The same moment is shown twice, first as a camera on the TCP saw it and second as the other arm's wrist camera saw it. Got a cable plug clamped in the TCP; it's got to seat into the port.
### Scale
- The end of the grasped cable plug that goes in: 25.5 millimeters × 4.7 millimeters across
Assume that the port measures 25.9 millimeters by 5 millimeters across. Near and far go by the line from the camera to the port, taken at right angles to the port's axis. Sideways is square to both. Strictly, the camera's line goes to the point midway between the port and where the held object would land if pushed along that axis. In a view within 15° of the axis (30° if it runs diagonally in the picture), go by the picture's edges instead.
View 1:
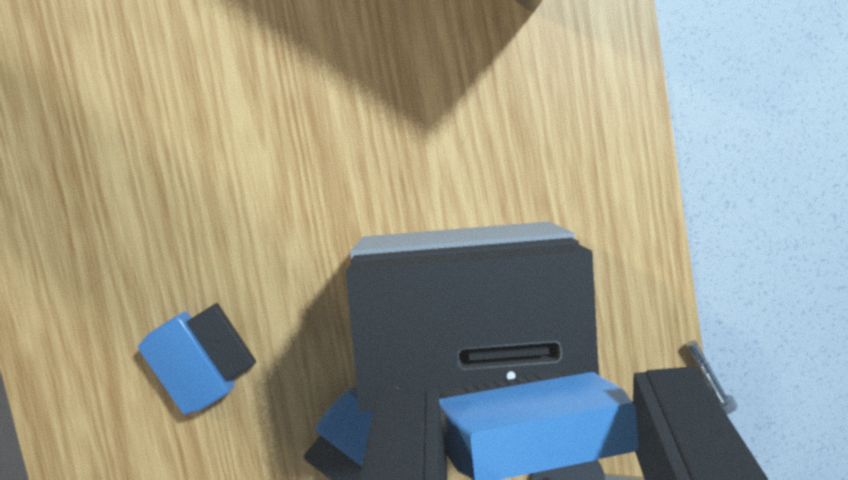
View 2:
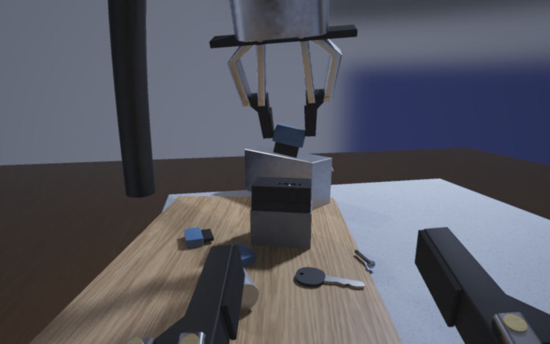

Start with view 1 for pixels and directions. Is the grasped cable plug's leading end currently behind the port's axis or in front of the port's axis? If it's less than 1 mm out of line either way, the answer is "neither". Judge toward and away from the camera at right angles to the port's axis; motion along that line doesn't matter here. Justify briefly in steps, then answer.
View 1: leading end at (499, 391), port at (509, 355)
View 2: leading end at (284, 154), port at (289, 184)
Let g be the gap along the axis, d the offset away from view 1's camera, and s the offset to the right in view 1
s ≈ -5.2 mm
In view 1 it looks 5.9 mm out along the axis: 0.3 g + 0.95 d + 0.05 s = 5.9
In view 2 it looks 30.7 mm out along the axis: 0.96 g - 0.28 d + 0.06 s = 30.7
Solving: g = 31.3 mm, d = -3.4 mm
=> In front
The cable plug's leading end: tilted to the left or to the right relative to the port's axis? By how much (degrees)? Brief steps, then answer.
Leading end at (499, 391)
20 mm back along its center line: (535, 422)
If it were straight, that would be at (511, 429)
The difference has a component of 23.8 px to the right
At about 5.59 px/mm, that's 23.8 / 5.59 = 4.3 mm
Its rear end leans asin(4.3 / 20) = 12° that way, so its leading end points to the left
=> Left, 12 degrees
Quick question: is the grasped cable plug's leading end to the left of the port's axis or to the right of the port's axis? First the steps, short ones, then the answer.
Leading end at (499, 391), port at (509, 355)
Gap along the axis ≈ 31.3 mm
Pushed straight in, it lands at (485, 350)
Its miss has a component of 20.3 px to the left
Scale that way ≈ 3.92 px/mm
Offset = 20.3 / 3.92 = 5.2 mm
=> Left
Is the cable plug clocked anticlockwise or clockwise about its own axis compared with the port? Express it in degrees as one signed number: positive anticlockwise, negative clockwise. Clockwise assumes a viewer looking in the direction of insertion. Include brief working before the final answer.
Across its leading end, its midline runs from (440, 401) to (556, 381)
Matched to the port, that would run from (440, 400) to (556, 382)
So it's rolled about 1° anticlockwise
=> 1
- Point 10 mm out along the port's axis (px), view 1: (514, 367)
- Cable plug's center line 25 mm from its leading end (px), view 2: (290, 131)
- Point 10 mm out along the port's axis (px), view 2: (290, 175)
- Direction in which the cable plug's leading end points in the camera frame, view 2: [-0.22, 0.95, 0.24]
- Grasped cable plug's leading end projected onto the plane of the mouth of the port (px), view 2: (284, 183)
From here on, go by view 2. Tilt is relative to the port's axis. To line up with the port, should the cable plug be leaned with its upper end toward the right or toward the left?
Its upper end should be leaned toward the left.
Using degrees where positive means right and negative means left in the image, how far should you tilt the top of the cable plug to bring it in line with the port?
-12°
